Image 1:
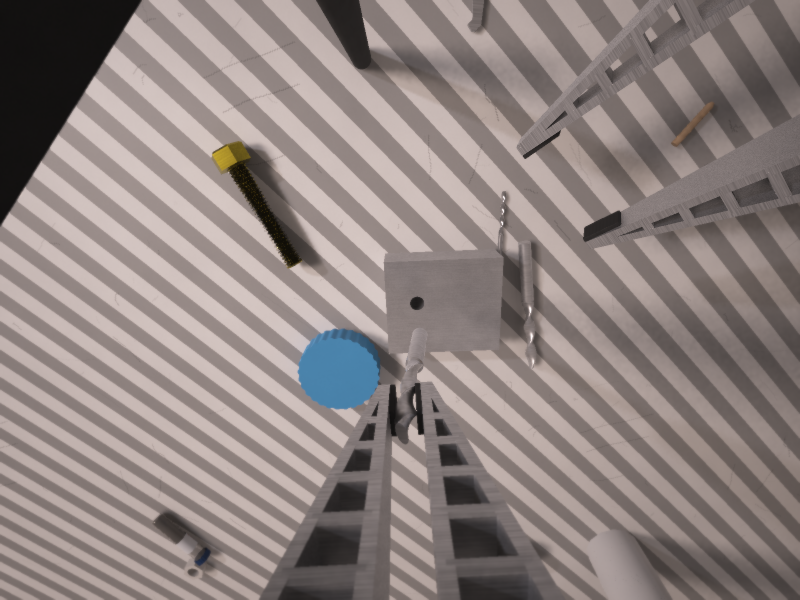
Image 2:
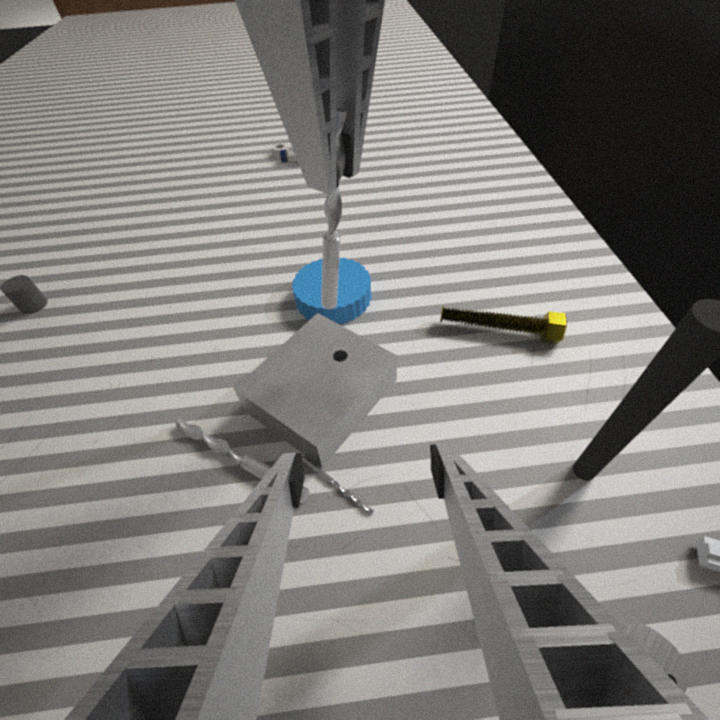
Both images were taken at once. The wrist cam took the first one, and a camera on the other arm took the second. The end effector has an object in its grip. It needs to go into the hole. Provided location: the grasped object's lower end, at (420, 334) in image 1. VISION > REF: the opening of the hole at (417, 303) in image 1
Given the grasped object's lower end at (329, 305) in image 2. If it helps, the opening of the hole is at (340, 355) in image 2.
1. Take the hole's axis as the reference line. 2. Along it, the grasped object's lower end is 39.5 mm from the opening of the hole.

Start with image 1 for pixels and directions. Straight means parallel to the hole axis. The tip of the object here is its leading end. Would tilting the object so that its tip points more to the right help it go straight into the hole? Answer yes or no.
no
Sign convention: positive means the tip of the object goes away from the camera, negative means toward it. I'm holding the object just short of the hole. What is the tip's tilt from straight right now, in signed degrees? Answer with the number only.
5
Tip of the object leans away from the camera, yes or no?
Yes
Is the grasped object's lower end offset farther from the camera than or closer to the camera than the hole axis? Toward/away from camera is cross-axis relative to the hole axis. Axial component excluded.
Farther
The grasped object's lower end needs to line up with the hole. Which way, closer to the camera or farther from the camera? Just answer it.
Closer
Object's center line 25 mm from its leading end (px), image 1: (416, 351)
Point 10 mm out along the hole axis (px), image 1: (417, 309)
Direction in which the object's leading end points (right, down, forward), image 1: [0.11, -0.26, 0.96]
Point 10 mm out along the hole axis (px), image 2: (338, 344)
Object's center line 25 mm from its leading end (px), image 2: (330, 266)
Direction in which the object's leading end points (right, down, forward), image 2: [-0.09, 0.65, 0.75]
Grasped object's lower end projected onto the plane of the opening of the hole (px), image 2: (335, 353)
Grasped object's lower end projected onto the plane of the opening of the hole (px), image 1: (417, 308)
